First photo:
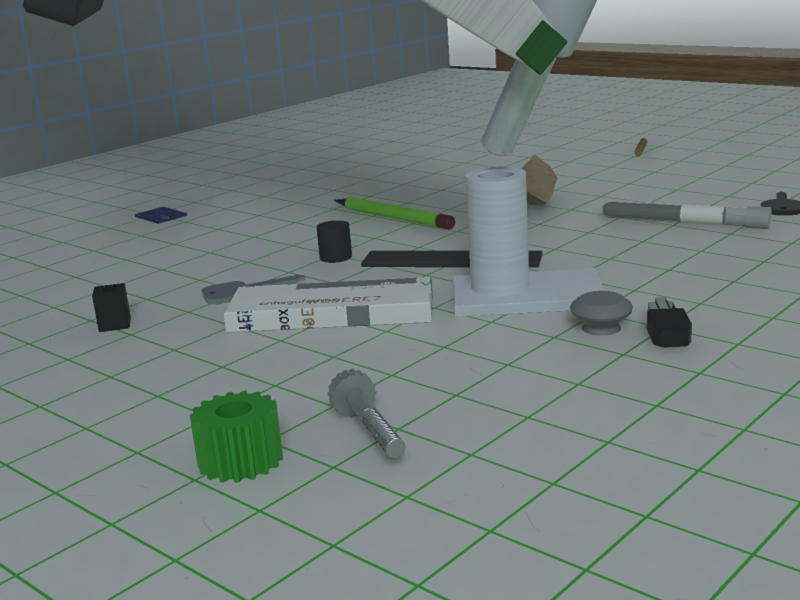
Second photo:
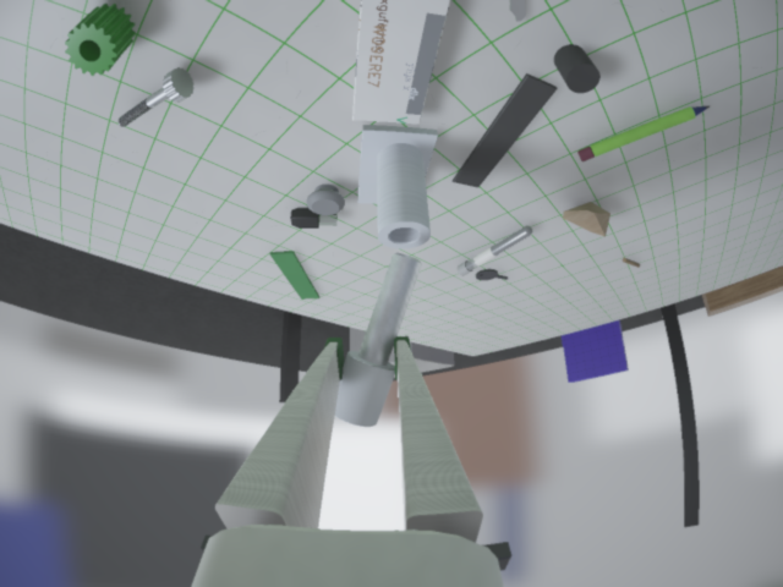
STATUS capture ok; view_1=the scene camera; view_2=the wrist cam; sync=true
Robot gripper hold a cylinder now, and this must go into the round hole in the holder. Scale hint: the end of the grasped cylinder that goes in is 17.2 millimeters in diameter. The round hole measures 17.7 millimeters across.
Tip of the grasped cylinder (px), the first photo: (496, 147)
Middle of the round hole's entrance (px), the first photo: (495, 173)
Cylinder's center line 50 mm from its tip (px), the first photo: (534, 61)
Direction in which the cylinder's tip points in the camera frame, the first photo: [-0.30, 0.72, 0.62]
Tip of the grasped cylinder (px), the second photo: (408, 257)
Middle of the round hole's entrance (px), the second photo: (404, 236)
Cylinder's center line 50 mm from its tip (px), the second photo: (378, 341)
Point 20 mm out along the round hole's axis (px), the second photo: (405, 267)
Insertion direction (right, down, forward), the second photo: [-0.03, -0.93, 0.37]
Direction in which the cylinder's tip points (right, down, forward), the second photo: [0.33, -0.95, 0.01]
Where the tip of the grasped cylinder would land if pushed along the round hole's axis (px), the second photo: (407, 237)
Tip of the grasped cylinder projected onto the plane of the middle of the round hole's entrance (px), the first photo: (497, 173)
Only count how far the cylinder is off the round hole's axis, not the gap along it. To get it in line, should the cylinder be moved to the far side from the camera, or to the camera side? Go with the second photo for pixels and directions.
To the camera side, 1.1 mm.
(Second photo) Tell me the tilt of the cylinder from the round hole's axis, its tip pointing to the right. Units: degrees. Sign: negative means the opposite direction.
21.7
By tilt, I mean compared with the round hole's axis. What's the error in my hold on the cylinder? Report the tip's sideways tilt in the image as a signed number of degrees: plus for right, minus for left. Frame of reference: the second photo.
21.7°
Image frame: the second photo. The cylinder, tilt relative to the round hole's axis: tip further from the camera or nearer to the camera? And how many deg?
Nearer, 20.4°
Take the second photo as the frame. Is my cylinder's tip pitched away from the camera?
No.
